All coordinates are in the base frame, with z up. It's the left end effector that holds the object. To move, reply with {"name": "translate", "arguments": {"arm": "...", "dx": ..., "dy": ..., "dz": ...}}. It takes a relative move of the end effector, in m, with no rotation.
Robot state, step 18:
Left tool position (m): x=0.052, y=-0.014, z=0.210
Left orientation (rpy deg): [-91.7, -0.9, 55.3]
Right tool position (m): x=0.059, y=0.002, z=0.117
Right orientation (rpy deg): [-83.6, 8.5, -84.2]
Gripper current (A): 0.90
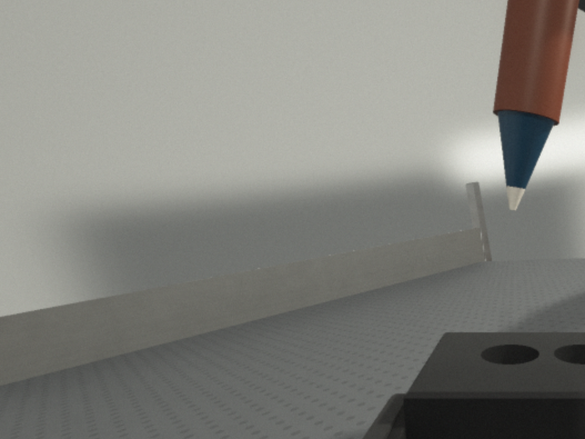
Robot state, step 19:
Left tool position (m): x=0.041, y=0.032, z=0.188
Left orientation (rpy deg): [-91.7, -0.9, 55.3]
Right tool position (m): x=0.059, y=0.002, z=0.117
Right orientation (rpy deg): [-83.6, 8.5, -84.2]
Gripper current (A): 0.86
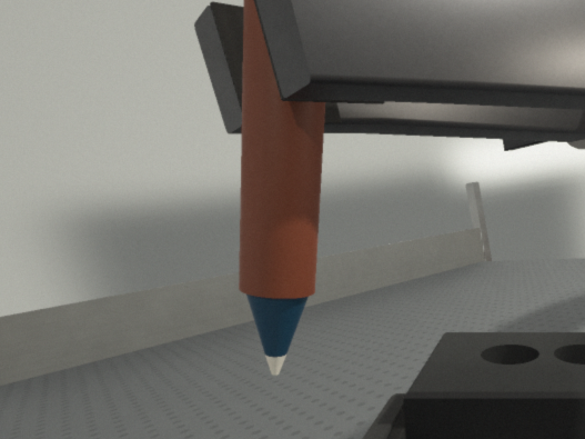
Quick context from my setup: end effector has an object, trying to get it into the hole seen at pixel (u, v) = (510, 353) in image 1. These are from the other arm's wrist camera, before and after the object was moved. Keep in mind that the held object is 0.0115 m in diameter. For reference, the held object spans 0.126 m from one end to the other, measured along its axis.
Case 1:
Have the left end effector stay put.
{"name": "translate", "arguments": {"arm": "left", "dx": 0.000, "dy": 0.000, "dz": 0.000}}
